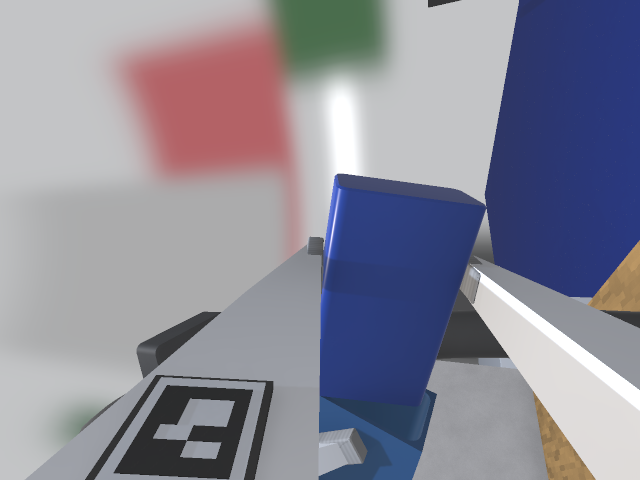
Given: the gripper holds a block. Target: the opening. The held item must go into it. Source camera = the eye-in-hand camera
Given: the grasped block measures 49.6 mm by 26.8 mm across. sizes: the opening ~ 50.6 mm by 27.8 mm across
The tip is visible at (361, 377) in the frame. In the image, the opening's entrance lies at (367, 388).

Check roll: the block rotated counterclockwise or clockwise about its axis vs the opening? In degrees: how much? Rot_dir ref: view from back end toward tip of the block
28° counterclockwise
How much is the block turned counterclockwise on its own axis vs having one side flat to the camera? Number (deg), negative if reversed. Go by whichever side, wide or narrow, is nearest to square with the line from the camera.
16
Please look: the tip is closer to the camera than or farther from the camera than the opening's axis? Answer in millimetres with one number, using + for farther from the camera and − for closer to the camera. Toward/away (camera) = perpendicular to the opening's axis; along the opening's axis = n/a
5
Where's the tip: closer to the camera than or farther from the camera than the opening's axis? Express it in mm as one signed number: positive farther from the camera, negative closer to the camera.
5
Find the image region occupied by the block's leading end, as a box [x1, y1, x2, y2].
[307, 352, 421, 407]
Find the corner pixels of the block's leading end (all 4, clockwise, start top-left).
(309, 352), (407, 363), (421, 407), (307, 394)
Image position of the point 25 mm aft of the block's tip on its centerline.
(371, 332)
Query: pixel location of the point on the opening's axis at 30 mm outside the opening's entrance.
(381, 332)
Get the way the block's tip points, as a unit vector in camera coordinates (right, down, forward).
[-0.13, 0.92, 0.37]
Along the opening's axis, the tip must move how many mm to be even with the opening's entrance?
0 mm
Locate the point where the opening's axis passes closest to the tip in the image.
(367, 388)
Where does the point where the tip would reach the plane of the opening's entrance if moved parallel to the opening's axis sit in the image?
(361, 377)
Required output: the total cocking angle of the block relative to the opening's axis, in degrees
0
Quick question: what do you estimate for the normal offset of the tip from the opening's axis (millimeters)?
6
